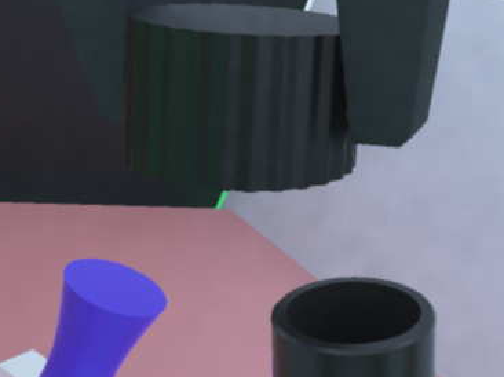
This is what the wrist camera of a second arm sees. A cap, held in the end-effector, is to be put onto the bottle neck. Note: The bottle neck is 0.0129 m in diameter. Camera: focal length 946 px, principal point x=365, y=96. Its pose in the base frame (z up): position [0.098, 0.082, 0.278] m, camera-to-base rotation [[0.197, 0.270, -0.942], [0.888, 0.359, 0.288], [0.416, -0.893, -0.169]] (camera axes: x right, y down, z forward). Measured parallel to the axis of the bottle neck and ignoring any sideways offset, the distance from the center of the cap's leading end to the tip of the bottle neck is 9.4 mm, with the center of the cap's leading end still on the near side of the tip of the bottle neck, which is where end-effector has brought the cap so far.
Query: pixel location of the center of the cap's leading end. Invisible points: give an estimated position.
x=240, y=157
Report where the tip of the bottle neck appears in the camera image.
x=353, y=310
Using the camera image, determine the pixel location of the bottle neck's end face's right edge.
x=435, y=307
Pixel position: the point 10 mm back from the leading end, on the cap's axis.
x=246, y=42
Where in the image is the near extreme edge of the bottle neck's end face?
x=359, y=351
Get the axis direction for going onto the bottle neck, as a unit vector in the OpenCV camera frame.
[0.00, 0.97, 0.24]
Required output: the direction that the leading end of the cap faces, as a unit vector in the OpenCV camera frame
[-0.07, 0.98, 0.20]
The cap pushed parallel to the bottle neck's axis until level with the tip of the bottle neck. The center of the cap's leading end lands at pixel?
x=244, y=258
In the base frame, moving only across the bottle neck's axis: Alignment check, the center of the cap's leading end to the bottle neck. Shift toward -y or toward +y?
+y
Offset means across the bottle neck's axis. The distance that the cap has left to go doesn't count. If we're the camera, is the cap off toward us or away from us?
away from us
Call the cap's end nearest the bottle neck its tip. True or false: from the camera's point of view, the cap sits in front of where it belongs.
False
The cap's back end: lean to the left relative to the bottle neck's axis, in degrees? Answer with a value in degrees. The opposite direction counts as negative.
-4
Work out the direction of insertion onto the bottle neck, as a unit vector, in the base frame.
[0.03, 0.42, -0.91]
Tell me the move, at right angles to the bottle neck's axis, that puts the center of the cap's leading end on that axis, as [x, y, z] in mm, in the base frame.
[11.7, 6.8, 3.6]
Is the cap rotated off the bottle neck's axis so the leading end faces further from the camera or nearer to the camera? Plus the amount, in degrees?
nearer, 2°
